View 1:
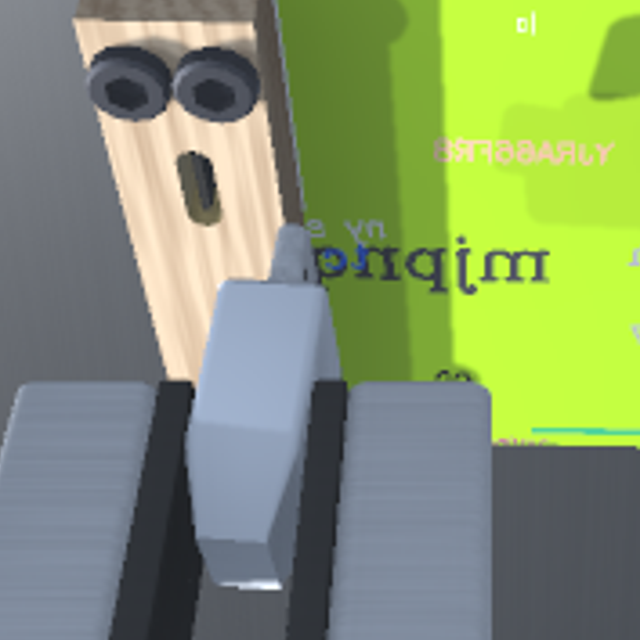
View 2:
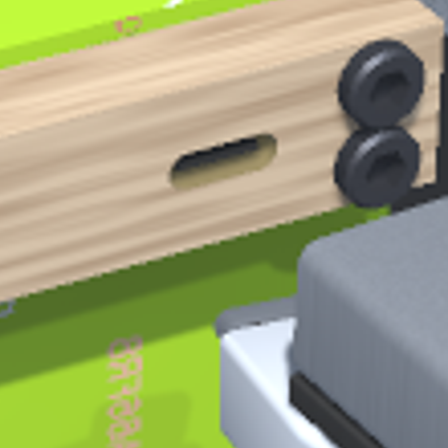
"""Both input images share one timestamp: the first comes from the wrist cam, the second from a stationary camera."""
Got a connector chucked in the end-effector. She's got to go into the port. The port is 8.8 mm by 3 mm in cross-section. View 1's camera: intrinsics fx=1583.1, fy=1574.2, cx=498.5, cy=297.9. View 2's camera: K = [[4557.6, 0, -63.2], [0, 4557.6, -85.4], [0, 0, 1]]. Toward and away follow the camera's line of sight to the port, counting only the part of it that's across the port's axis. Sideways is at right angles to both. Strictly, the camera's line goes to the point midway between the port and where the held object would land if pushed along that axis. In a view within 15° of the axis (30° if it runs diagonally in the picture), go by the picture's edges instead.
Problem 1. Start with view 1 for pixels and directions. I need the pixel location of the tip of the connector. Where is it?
(298, 252)
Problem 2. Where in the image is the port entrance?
(199, 189)
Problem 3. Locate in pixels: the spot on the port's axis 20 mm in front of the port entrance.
(158, 382)
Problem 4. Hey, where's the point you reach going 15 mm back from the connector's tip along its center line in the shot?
(267, 416)
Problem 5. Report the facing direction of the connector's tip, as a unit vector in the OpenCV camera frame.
[0.08, -0.83, 0.54]
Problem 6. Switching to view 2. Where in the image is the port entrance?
(223, 161)
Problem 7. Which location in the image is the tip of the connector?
(267, 314)
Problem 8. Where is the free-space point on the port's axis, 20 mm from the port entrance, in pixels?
(372, 299)
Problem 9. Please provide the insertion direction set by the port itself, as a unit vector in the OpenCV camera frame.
[-0.45, -0.42, 0.79]
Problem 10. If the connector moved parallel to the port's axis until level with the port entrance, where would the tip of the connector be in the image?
(220, 268)
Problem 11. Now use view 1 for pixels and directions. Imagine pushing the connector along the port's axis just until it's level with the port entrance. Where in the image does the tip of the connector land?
(307, 192)
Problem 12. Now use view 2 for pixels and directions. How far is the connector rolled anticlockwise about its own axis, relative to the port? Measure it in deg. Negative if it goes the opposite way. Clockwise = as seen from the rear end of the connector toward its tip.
0
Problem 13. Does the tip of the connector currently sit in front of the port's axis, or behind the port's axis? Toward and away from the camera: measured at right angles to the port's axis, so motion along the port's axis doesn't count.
behind
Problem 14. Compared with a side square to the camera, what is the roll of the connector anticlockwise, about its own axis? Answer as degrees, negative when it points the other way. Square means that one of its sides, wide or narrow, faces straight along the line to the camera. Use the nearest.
-35
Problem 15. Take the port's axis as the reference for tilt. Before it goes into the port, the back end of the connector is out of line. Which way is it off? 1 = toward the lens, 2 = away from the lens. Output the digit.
1
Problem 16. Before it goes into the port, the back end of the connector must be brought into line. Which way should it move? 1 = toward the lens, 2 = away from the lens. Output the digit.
2
